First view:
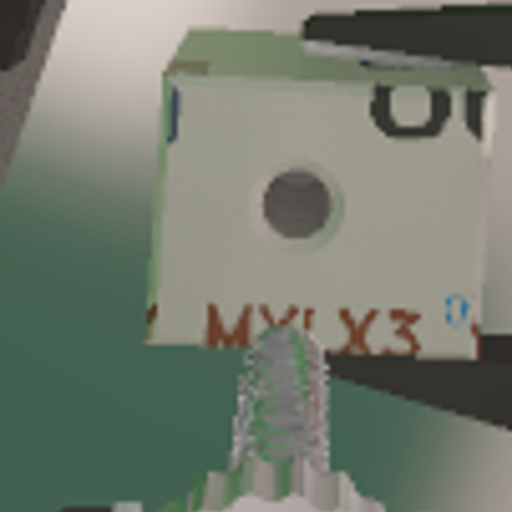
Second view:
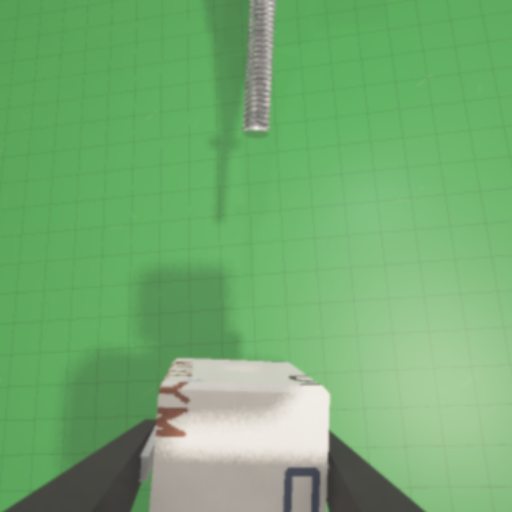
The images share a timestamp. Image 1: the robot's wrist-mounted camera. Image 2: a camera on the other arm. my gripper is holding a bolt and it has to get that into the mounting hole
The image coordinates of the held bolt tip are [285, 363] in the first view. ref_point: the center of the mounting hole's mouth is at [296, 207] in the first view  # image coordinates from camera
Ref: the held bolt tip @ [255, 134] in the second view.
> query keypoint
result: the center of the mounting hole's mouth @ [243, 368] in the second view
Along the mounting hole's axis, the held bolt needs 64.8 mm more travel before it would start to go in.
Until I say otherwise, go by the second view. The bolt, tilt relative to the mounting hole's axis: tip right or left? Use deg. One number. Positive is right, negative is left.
0
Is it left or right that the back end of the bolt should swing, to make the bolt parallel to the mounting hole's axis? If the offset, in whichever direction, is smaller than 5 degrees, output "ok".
ok
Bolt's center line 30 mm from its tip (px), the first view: [278, 486]
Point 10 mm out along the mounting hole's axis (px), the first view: [295, 225]
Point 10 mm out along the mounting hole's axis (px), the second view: [245, 330]
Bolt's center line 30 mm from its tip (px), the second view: [261, 35]
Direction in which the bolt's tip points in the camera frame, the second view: [-0.05, 0.99, -0.14]
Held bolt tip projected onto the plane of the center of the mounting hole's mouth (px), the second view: [242, 368]
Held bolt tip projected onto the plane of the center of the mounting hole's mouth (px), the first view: [295, 207]
